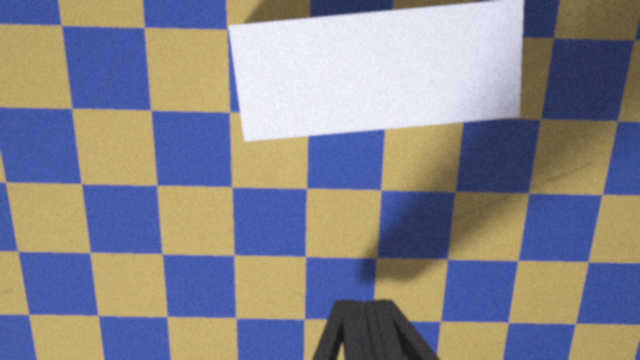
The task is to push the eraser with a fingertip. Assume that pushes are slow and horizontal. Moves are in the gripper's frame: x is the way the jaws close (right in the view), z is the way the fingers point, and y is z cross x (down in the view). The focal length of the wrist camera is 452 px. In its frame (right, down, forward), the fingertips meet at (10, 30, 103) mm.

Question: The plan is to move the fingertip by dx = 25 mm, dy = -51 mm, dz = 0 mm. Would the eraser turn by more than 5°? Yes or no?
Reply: Yes
